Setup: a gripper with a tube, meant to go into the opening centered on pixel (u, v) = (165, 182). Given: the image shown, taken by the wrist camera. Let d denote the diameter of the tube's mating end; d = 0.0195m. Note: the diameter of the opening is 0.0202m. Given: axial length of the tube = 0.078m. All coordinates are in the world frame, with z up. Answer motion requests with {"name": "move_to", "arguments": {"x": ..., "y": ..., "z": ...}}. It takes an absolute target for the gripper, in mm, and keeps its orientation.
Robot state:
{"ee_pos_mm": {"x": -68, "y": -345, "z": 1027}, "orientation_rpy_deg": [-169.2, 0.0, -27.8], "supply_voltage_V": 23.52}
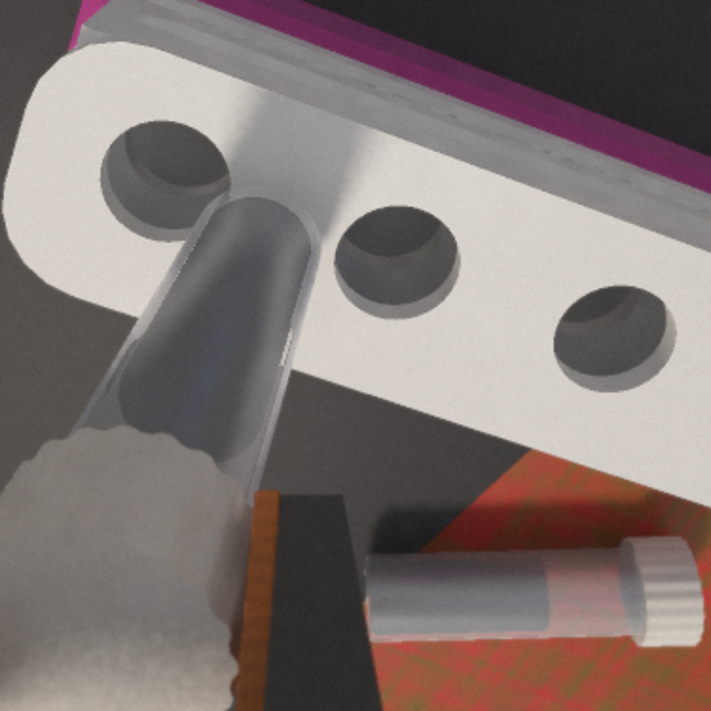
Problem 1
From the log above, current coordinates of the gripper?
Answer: {"x": -68, "y": -345, "z": 1027}
